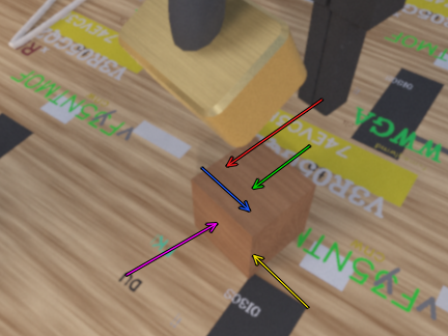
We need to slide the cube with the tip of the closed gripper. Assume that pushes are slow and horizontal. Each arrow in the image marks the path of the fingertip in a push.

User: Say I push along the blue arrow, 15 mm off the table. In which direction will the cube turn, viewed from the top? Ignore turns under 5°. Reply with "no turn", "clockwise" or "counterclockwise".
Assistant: no turn
